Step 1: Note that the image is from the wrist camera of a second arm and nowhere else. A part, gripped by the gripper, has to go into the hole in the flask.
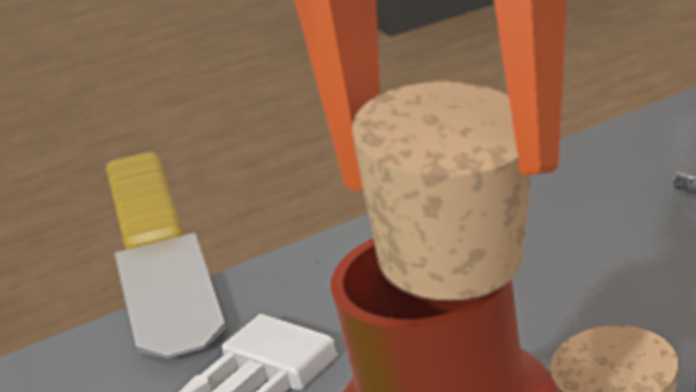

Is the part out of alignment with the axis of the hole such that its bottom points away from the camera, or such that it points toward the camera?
away
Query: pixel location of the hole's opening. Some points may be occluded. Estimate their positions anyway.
(420, 272)
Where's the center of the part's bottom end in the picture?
(451, 255)
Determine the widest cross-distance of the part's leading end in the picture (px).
143 px
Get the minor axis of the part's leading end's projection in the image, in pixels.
84 px
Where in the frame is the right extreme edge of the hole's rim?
(497, 261)
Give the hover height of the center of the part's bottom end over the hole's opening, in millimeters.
4 mm
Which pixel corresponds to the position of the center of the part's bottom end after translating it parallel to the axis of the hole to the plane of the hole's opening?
(454, 273)
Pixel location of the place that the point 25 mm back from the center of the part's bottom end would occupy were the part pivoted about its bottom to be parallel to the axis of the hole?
(431, 138)
